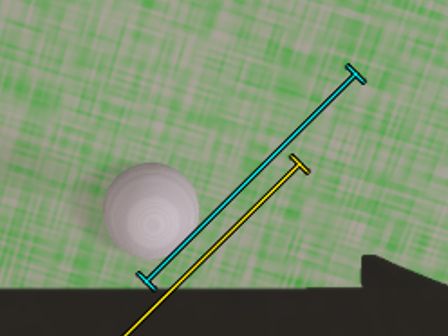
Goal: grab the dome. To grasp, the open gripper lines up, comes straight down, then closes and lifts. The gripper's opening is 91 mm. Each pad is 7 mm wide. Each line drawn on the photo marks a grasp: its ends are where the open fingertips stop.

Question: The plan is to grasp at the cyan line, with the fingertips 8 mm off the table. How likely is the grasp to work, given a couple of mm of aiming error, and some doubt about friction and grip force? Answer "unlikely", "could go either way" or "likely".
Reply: unlikely
